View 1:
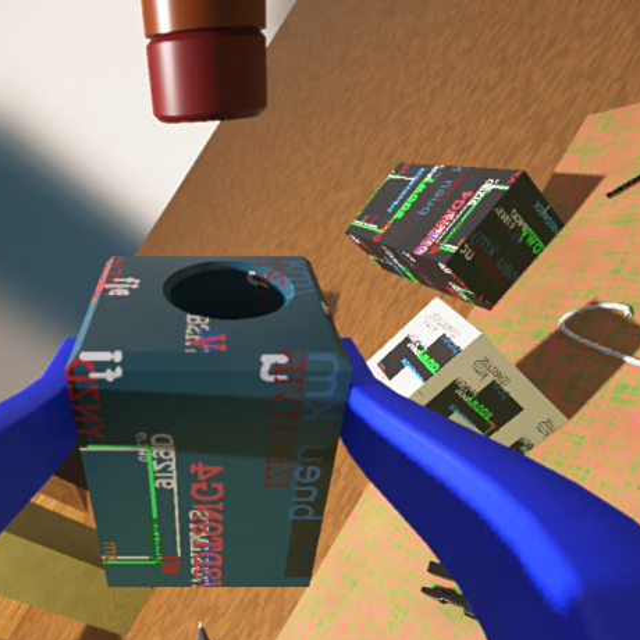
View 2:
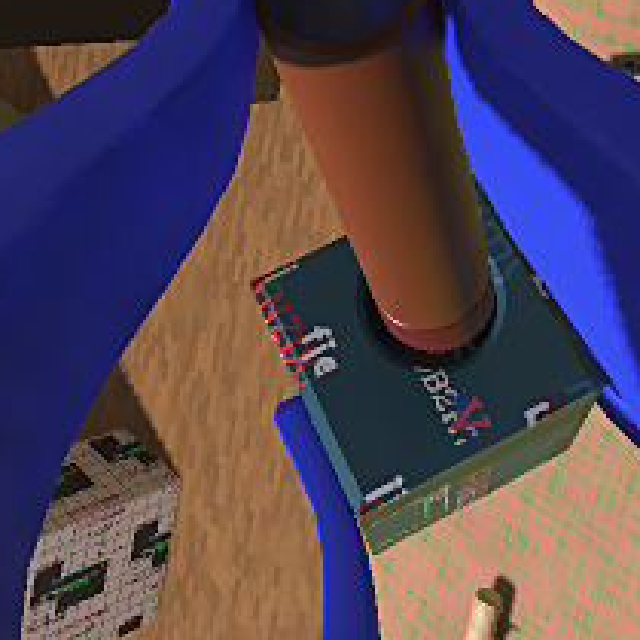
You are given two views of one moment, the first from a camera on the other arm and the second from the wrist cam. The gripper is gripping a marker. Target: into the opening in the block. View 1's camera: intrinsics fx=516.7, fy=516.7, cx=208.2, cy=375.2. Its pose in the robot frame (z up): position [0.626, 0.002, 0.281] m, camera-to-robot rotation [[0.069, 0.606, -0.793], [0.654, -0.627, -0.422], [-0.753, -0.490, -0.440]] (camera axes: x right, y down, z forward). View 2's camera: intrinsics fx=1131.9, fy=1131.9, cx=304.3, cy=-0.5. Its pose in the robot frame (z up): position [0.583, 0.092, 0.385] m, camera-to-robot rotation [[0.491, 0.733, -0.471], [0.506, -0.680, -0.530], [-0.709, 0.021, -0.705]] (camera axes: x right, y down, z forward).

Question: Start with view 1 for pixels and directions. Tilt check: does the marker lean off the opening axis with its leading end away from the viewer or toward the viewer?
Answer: Toward

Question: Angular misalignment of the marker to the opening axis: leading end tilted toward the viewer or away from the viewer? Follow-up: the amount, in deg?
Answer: 6 degrees toward

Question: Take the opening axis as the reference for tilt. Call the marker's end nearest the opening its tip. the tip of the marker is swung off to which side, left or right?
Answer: right

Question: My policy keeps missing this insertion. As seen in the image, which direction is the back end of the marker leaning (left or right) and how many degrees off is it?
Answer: Left, 4 degrees

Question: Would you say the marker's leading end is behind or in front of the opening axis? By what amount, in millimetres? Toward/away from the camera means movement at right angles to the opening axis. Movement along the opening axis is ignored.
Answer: 7.9 mm in front

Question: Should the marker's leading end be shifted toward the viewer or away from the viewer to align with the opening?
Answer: Away
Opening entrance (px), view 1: (228, 287)
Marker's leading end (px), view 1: (210, 118)
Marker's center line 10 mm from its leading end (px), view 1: (205, 30)
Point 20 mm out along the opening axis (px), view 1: (231, 172)
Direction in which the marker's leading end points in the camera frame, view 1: [0.07, 0.87, 0.49]
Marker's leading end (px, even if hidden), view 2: (436, 296)
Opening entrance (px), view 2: (429, 297)
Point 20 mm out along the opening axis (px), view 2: (429, 256)
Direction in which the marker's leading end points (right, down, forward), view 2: [0.20, 0.57, 0.80]
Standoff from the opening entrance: 29.1 mm
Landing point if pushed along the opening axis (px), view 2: (435, 351)
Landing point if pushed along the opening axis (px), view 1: (209, 307)

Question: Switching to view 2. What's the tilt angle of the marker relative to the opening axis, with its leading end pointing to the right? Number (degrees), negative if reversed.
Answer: 6

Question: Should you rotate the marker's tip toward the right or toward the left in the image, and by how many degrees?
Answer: Toward the left, 6°
